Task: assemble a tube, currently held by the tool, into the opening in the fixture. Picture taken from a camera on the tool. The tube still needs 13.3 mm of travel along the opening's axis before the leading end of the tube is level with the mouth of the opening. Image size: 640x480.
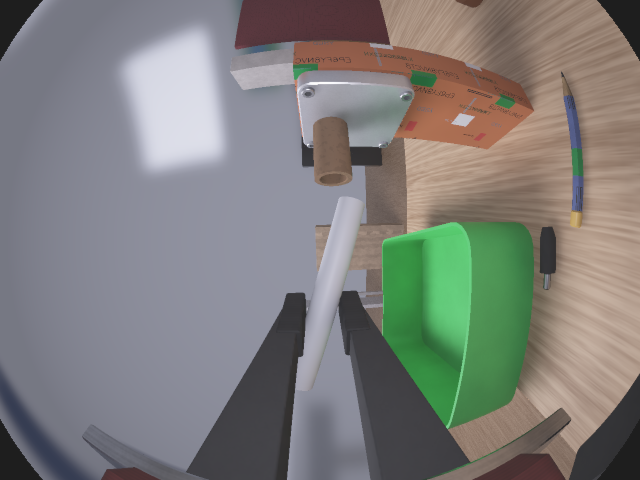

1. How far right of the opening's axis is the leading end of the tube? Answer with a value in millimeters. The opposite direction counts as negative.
9
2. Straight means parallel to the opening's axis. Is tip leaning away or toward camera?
away
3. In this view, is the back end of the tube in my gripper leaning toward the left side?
Yes
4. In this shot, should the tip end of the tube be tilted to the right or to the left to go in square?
It should be tilted to the left.
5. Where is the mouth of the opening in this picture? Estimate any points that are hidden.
(333, 179)
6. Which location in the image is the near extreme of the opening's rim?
(332, 174)
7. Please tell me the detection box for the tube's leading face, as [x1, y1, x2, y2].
[338, 196, 364, 207]
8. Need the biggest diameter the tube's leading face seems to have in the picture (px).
27 px
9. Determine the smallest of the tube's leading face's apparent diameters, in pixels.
9 px
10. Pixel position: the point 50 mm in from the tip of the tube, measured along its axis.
(326, 294)
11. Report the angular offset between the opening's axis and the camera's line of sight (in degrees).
67°
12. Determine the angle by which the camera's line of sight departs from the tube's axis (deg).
71°
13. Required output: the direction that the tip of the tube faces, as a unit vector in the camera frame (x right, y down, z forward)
[0.27, -0.95, 0.13]
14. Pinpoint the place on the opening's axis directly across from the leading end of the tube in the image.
(334, 202)
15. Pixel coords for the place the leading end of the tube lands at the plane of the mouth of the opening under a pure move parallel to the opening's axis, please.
(350, 179)
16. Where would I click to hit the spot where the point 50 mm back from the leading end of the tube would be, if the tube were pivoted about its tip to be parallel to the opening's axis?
(356, 297)
